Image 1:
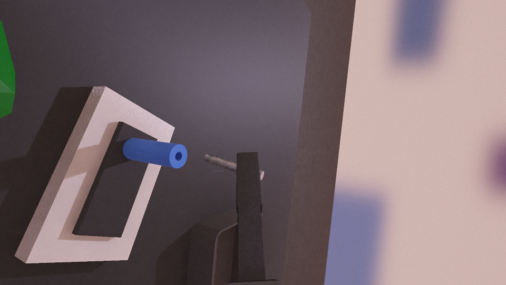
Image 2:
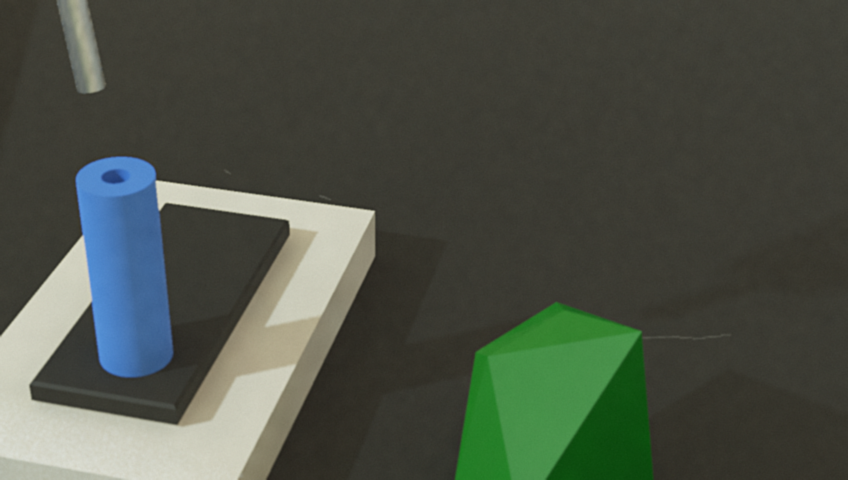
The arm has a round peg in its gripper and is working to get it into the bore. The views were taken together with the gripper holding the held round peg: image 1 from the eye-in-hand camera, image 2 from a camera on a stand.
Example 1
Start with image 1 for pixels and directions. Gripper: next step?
Tilt the round peg's rear end 8° toward the top of the picture and 8° to the near side, pivoting on its leading end. Shift the round peg 2.2 mm toward the bottom of the picture and 2.4 mm to the near side. Then slide it straight in.
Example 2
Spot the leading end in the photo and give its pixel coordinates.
(206, 157)
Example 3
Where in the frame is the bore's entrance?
(178, 156)
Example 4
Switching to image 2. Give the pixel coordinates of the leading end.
(91, 88)
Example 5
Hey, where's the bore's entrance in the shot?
(115, 176)
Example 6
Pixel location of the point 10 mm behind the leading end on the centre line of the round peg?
(81, 42)
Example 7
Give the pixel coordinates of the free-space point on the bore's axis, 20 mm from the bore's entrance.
(106, 93)
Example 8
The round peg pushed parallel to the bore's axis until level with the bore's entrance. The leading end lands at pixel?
(102, 181)
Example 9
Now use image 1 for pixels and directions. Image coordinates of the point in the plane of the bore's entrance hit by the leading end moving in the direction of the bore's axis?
(181, 153)
